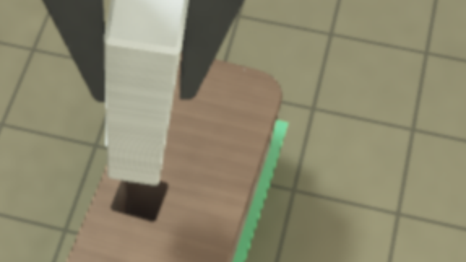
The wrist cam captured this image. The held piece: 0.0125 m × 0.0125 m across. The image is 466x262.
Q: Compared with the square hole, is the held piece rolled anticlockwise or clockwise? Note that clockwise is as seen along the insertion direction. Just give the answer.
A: Anticlockwise
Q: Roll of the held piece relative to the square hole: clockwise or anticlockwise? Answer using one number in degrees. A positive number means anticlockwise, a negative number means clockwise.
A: 10.4
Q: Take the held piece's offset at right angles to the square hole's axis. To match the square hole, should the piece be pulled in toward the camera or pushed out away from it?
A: Pushed out
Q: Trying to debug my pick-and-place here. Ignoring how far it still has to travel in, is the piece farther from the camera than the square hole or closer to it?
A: Closer
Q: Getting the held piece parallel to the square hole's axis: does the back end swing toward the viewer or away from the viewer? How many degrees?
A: 12.1° away
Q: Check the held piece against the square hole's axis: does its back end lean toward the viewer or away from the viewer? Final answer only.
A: Toward
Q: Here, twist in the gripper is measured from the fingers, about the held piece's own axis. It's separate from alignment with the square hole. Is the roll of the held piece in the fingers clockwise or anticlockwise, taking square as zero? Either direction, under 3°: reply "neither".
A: Clockwise
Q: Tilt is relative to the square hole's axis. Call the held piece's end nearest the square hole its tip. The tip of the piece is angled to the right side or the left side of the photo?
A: It is angled to the left side.
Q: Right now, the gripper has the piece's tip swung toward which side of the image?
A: Left
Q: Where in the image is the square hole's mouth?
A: (139, 196)
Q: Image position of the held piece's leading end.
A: (136, 158)
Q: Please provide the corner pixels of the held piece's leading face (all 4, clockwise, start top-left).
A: (117, 133), (162, 140), (155, 183), (110, 176)
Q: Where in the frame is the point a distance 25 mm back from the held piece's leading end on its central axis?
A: (140, 107)
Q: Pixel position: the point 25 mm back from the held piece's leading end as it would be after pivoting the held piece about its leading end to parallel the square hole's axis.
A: (134, 85)
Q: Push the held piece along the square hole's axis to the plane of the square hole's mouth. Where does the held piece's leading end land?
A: (137, 204)
